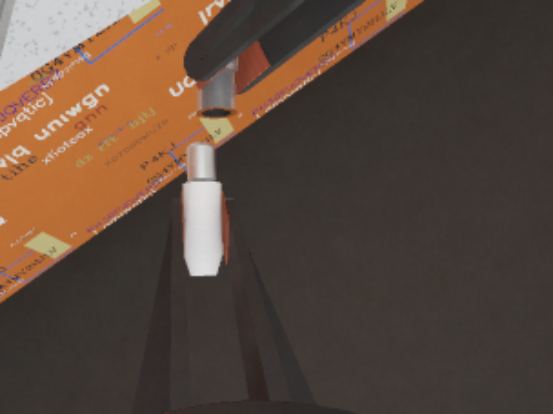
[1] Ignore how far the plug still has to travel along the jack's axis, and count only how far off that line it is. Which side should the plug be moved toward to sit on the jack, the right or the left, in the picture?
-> right
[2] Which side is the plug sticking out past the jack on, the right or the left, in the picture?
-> left
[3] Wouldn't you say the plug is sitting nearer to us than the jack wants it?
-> Yes
